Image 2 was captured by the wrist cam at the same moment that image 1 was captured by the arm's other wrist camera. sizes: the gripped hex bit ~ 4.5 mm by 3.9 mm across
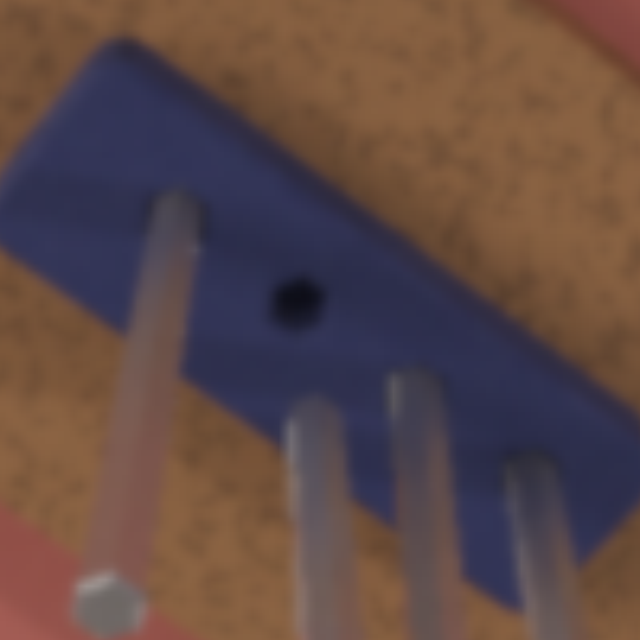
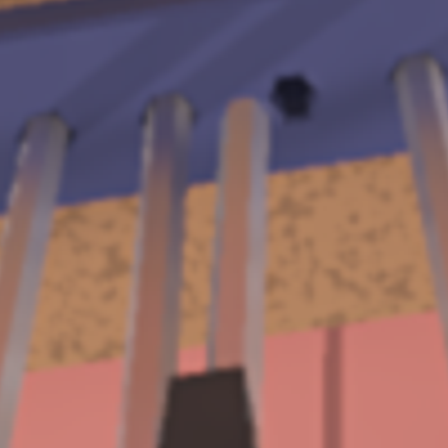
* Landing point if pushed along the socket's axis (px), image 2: x=244, y=73
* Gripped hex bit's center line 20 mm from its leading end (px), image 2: x=241, y=209
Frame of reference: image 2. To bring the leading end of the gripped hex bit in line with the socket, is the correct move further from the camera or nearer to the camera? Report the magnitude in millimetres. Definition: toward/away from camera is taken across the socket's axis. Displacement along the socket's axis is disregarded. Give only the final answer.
3 mm further
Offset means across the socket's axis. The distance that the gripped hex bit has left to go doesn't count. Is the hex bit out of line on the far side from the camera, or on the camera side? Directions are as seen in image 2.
On the camera side, 3 mm.
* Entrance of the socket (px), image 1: x=298, y=307
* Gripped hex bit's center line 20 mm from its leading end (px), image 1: x=321, y=519
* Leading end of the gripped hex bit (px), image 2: x=245, y=117
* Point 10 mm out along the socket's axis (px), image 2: x=295, y=136
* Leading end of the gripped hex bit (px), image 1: x=313, y=418
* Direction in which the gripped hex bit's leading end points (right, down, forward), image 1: [-0.04, -0.37, 0.93]
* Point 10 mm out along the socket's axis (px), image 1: x=296, y=349
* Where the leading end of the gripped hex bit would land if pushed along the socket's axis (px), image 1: x=314, y=367
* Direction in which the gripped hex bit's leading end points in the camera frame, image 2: [0.03, -0.41, 0.91]
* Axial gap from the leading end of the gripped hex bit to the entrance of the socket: 11 mm
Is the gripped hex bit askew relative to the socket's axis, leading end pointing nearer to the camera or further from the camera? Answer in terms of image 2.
Nearer
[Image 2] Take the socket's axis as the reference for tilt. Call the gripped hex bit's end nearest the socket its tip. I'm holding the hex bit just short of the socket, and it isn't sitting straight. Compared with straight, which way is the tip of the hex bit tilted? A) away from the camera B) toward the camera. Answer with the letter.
B
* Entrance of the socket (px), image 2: x=293, y=98
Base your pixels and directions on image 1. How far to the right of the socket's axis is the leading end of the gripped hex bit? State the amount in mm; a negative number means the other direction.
1
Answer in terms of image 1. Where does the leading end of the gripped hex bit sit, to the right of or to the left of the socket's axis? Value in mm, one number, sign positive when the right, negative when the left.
1
